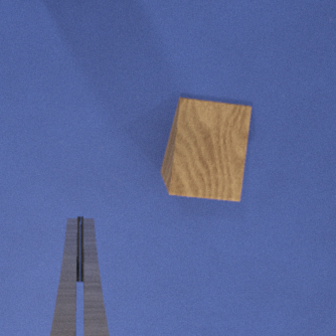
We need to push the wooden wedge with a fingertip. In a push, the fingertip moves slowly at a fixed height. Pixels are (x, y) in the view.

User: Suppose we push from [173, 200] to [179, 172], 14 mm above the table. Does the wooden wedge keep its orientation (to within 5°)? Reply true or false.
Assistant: false
